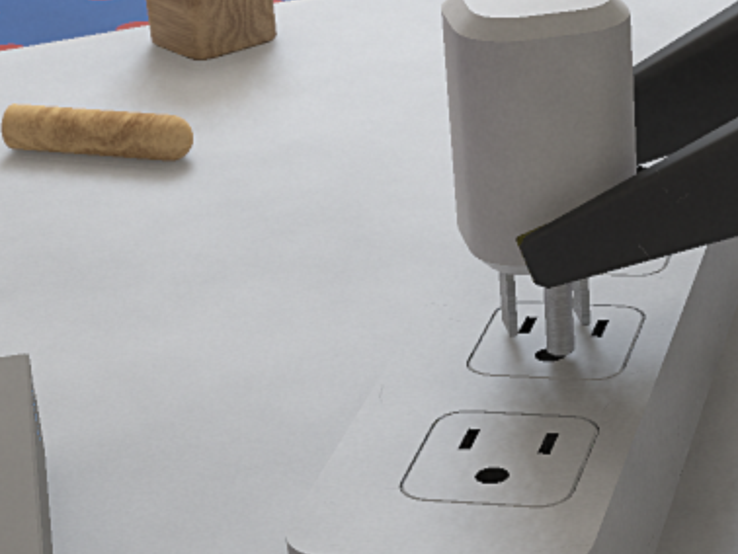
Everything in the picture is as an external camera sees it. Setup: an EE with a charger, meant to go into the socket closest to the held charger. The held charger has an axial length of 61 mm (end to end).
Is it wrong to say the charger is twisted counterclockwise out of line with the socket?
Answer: No

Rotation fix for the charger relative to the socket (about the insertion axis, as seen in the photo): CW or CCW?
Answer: CW

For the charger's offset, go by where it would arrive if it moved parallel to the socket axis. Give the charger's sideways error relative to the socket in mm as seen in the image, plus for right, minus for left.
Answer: -0.7 mm

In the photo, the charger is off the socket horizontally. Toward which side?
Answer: The left side
